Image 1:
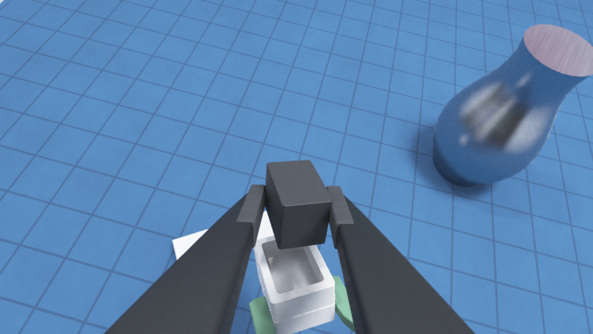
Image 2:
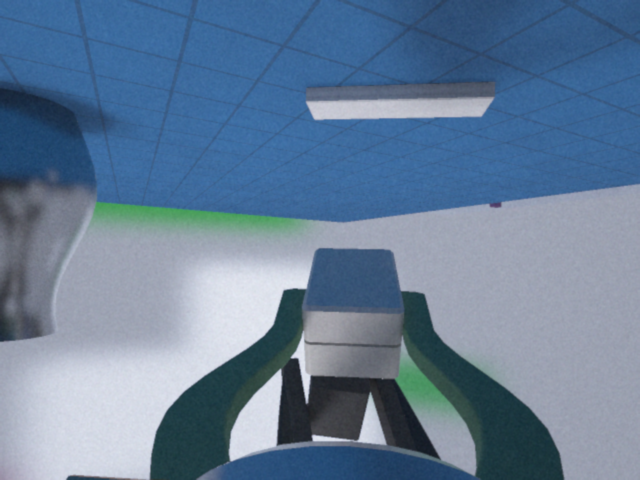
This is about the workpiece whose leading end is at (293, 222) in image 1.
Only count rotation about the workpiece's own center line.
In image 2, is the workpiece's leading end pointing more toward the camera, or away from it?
Toward

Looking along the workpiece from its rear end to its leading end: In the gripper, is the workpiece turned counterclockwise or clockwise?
Counterclockwise
